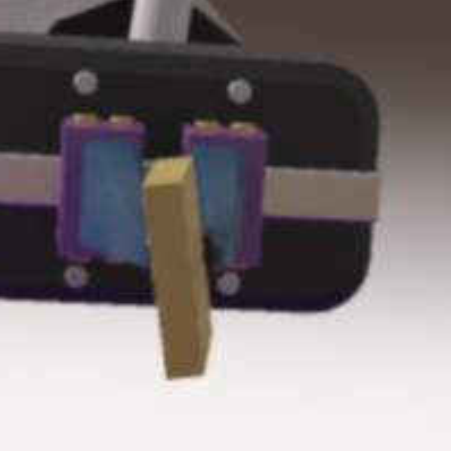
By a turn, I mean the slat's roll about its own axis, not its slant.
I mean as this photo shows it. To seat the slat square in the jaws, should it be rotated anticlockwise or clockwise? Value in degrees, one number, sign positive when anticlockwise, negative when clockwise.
-10

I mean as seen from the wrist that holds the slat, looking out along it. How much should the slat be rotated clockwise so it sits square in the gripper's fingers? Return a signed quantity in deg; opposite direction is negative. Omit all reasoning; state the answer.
-10
